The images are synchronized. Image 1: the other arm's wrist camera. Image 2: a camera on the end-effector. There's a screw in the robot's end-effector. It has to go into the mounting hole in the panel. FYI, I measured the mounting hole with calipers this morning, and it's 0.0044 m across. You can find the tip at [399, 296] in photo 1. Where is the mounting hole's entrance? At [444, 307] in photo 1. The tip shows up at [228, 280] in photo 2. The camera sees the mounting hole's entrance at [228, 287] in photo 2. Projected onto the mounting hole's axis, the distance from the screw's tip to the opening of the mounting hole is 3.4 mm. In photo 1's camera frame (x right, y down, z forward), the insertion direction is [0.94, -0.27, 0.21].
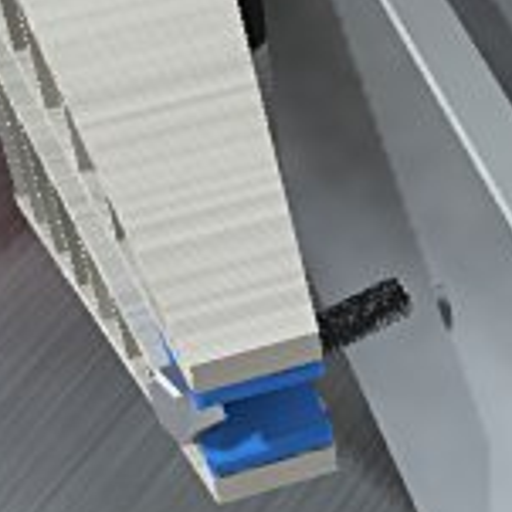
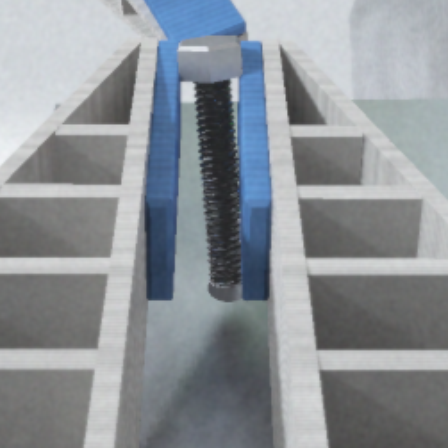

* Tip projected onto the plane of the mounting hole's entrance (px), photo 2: [228, 306]
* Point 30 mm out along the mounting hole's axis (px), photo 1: [119, 391]

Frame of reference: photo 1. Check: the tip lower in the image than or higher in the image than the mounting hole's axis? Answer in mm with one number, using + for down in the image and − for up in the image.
-2.0

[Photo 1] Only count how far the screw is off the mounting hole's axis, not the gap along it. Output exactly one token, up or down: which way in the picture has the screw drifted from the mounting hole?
up
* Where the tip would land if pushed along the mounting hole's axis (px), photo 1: [434, 287]
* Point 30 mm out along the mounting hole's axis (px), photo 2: [225, 39]

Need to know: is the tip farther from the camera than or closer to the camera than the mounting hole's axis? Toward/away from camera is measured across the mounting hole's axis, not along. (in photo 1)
Farther
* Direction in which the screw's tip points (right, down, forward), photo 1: [0.77, -0.45, 0.44]

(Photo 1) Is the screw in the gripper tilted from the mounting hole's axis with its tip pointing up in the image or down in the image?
Up

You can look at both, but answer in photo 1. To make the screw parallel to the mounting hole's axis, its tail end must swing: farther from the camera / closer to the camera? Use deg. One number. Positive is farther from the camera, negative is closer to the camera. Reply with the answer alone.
17

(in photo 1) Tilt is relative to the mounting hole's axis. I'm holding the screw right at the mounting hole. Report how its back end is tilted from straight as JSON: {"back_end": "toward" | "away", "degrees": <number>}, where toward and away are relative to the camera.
{"back_end": "toward", "degrees": 17}

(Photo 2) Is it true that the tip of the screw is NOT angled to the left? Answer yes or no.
yes

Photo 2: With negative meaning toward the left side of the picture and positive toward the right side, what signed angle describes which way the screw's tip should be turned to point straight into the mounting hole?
-4°
